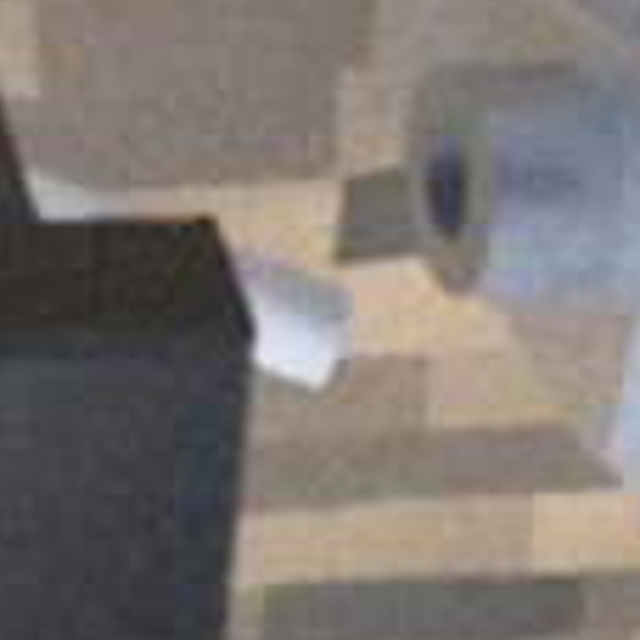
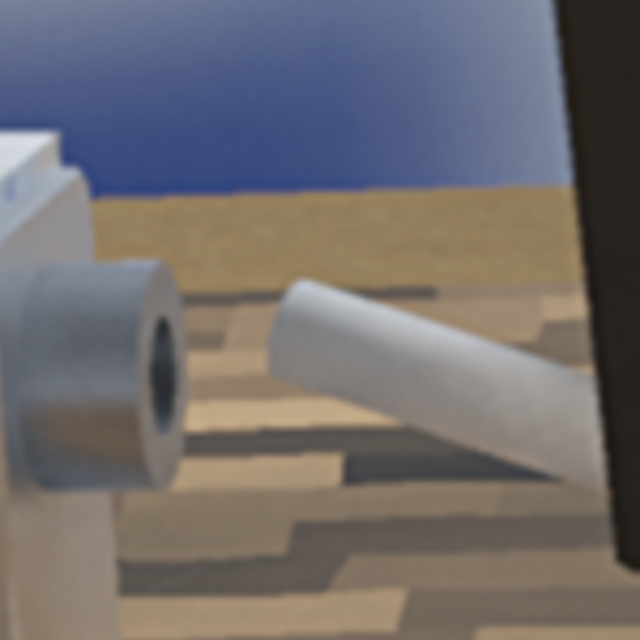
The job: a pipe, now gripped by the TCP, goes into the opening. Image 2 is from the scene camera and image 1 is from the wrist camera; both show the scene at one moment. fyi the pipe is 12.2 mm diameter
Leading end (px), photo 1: (329, 336)
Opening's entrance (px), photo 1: (445, 178)
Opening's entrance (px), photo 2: (163, 376)
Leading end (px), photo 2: (290, 329)
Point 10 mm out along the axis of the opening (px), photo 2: (250, 375)
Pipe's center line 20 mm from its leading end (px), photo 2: (441, 381)
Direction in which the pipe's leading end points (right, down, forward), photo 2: [-0.89, -0.30, 0.34]
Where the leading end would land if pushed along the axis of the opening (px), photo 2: (202, 330)
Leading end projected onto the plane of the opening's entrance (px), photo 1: (419, 335)
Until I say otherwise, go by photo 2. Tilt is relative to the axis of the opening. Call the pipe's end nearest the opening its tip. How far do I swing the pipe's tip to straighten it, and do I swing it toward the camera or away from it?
12°, toward the camera
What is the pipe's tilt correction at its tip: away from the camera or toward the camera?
The tip needs 12° toward the camera.
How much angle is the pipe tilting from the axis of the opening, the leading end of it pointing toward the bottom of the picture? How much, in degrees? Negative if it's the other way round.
-18
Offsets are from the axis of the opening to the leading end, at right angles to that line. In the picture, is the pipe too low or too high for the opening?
It's too high in the picture.
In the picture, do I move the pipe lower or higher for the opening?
Move it lower in the picture.
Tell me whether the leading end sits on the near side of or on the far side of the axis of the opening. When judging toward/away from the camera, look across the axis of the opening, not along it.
Far side
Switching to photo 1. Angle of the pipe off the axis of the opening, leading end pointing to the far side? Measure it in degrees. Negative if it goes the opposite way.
-3
